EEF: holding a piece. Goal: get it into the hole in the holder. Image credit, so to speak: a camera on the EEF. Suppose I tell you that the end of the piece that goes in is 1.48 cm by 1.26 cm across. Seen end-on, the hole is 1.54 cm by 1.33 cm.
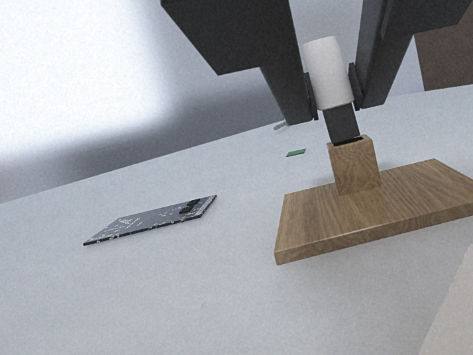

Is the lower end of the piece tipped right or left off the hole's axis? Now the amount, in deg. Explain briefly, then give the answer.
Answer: Lower end at (345, 138)
50 mm back along its center line: (318, 41)
If it were straight, that would be at (323, 40)
The difference has a component of 5.3 px left
At about 2.03 px/mm, that's 5.3 / 2.03 = 2.6 mm
Its upper end leans asin(2.6 / 50) = 3° that way, so its lower end points right
Final answer: right, 3°
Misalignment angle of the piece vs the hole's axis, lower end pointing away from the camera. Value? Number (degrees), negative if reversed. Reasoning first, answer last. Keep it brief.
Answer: If it were straight, the piece would be seen about 80° from end-on
It's seen about 80° from end-on
Its upper end leans 80 - 80 = 0°
Final answer: 0
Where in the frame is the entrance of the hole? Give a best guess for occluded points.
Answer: (348, 141)
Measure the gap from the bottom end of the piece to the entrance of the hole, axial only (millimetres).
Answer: 1.6 mm
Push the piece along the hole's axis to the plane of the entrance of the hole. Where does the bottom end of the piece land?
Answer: (345, 141)
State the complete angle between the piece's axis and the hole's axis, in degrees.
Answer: 3°
